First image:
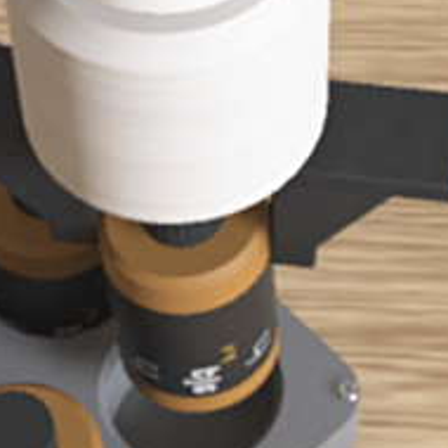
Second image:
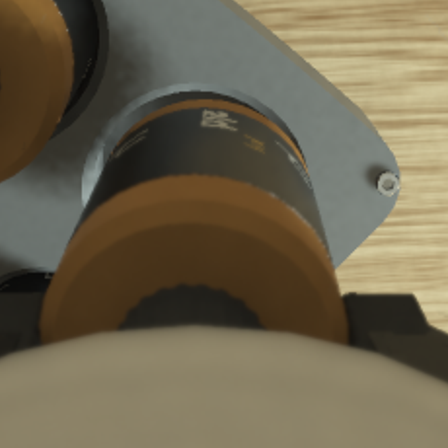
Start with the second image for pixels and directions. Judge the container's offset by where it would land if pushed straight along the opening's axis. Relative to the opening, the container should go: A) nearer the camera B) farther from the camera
B
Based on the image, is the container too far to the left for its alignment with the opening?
No
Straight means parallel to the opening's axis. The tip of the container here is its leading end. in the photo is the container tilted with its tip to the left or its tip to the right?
right
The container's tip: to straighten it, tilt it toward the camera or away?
Toward, by 2°.
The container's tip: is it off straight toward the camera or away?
Away, by 2°.
